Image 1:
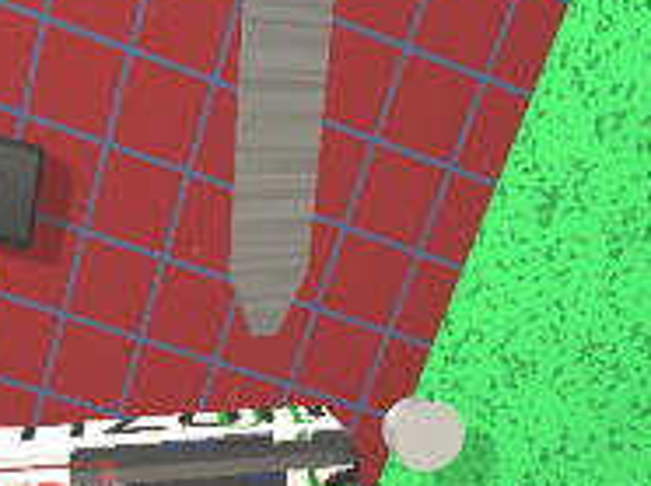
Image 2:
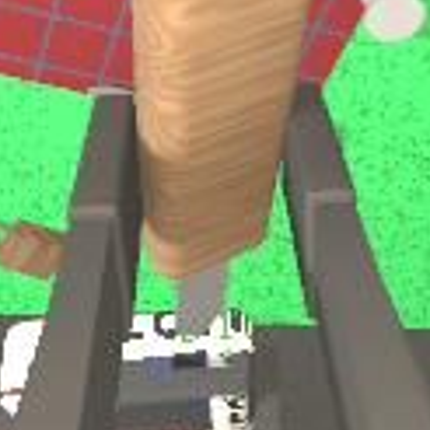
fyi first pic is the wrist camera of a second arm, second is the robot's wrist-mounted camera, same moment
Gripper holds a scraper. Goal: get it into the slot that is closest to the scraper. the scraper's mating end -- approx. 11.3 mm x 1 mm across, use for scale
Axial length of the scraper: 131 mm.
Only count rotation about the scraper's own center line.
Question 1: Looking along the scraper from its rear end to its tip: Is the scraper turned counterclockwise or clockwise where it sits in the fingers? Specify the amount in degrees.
Counterclockwise, 23.8°
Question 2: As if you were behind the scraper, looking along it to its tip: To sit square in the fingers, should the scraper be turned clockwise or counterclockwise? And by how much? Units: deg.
Clockwise, 23.8°
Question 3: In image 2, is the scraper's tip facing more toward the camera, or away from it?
Away
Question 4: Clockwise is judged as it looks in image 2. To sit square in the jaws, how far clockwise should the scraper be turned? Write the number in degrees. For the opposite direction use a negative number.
+23.8
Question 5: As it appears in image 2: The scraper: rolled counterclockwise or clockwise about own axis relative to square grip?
Counterclockwise
